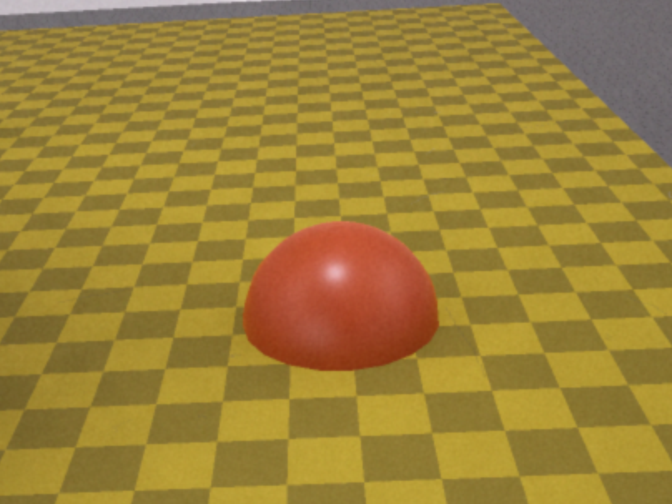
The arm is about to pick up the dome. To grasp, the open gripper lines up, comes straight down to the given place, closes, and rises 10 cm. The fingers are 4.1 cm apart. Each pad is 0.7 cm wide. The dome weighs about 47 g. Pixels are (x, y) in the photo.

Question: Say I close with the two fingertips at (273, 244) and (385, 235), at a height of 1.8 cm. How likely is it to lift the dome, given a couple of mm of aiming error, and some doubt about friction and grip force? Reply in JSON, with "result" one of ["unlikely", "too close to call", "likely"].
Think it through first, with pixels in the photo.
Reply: Way in: clear.
The fingers overlap it by 0.5 cm from their tips.
They meet a corner or a slope.
That's too steep for friction to hold.
Answer: {"result": "unlikely"}
